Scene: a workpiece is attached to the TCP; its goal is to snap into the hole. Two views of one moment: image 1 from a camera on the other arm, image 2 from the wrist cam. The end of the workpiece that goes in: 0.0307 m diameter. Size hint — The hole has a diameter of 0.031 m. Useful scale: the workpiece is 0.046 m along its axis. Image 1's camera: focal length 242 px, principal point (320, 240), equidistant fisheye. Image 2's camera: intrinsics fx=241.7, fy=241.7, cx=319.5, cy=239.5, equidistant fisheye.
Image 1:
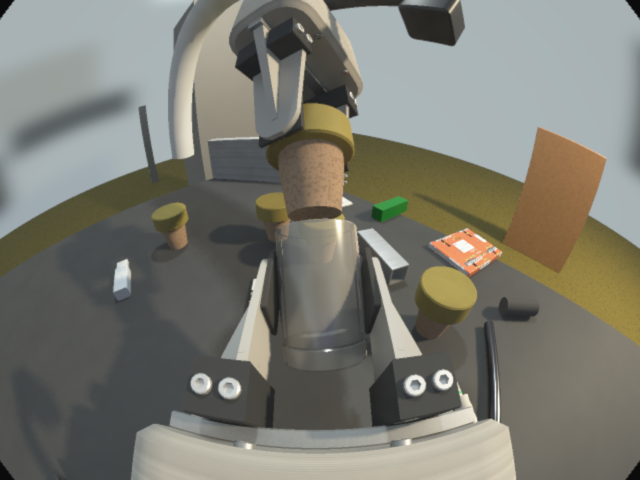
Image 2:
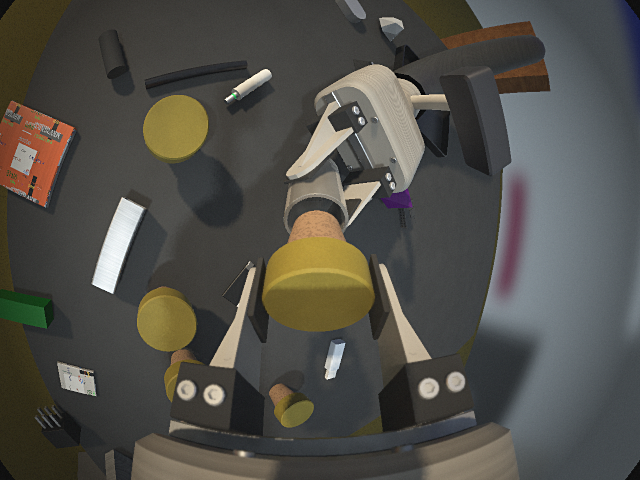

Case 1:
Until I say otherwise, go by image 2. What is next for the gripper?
It's lined up and straight, so guide it straight in.
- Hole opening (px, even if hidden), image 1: (315, 230)
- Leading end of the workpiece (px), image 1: (314, 215)
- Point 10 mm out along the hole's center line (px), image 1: (314, 208)
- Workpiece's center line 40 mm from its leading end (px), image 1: (309, 139)
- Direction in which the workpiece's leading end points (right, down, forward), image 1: [0.07, 0.98, -0.20]
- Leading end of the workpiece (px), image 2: (316, 229)
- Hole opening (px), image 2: (316, 221)
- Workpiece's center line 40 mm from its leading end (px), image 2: (318, 294)
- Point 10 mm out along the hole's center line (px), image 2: (316, 233)
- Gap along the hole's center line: 6.8 mm
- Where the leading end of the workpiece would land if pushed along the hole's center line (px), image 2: (316, 221)
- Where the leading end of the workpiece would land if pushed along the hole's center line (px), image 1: (315, 230)
